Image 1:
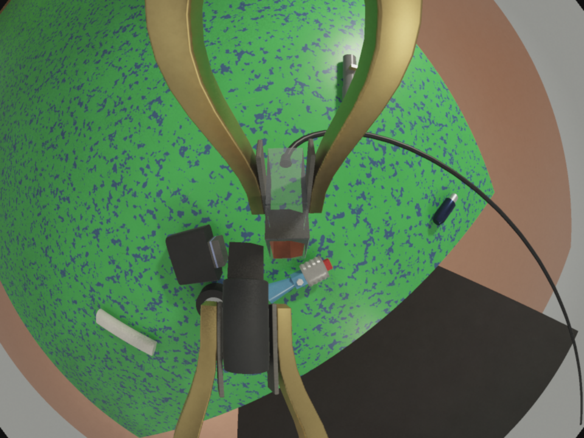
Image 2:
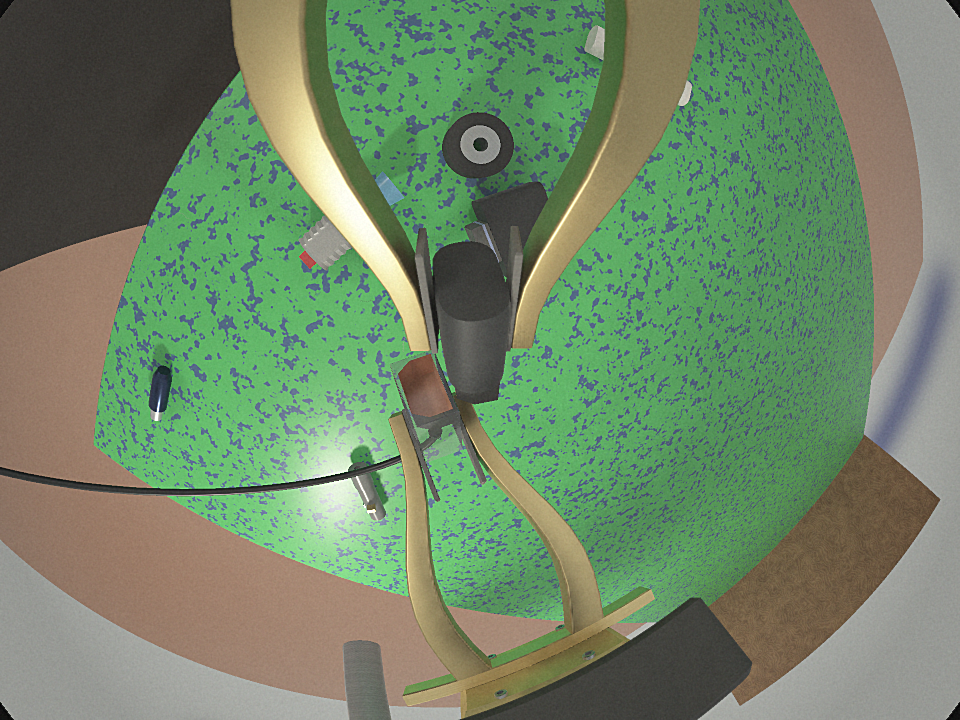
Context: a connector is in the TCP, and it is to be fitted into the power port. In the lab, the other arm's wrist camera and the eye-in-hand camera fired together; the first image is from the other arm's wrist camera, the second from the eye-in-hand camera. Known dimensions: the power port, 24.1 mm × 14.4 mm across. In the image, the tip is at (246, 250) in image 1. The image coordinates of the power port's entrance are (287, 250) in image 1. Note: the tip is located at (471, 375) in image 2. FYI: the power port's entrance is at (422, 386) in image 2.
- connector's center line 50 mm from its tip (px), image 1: (246, 364)
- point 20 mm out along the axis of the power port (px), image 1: (288, 294)
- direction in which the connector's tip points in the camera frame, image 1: [-0.03, -0.91, 0.41]
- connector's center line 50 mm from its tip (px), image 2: (469, 277)
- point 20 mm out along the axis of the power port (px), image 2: (415, 359)
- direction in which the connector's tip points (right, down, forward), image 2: [-0.01, 0.53, 0.85]
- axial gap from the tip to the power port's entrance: 1 mm
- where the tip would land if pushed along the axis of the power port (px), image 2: (471, 375)
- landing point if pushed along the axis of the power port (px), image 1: (246, 249)
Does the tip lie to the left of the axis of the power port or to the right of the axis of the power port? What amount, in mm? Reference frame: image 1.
left, 18 mm
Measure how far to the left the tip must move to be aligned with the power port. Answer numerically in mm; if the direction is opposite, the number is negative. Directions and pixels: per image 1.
-18
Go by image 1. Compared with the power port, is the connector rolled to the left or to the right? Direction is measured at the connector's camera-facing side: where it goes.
right
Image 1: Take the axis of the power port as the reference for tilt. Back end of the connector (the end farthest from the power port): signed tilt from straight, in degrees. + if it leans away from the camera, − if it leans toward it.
2°
